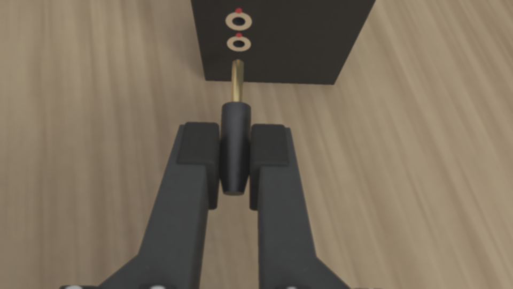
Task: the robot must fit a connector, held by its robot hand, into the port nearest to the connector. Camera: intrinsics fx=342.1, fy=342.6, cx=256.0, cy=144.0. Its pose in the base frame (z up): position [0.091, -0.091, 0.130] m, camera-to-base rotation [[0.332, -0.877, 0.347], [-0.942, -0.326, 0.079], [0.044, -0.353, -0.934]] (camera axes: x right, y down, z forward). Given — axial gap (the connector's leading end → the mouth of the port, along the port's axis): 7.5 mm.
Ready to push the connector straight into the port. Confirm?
Yes. It's lined up and straight, so guide it straight in.

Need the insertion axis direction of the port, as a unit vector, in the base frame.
[0.95, 0.32, 0.00]

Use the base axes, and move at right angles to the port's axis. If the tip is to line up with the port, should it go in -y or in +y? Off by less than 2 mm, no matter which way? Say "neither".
neither

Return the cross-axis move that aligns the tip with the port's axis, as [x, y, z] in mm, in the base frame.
[0.0, -0.1, 0.0]
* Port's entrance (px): (238, 43)
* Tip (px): (238, 61)
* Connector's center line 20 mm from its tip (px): (236, 113)
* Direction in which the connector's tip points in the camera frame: [0.01, -0.94, 0.35]
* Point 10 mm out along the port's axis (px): (238, 67)
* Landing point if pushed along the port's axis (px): (238, 44)
